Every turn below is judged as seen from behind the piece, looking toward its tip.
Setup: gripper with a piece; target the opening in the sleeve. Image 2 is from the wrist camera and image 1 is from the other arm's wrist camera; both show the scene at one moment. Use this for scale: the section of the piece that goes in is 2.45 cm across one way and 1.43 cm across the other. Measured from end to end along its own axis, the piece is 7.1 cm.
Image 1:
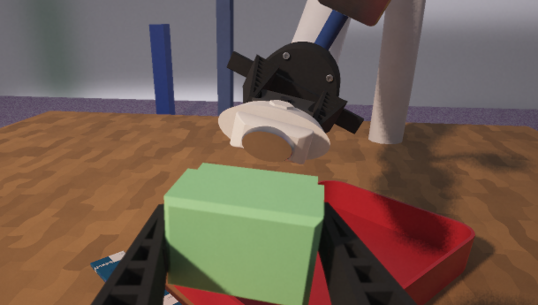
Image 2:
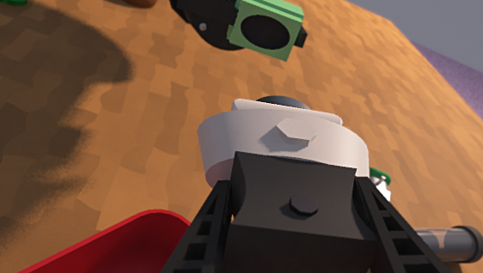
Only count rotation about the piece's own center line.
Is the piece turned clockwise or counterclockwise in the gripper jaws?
clockwise

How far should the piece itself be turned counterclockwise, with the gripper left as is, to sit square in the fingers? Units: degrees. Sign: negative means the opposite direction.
13
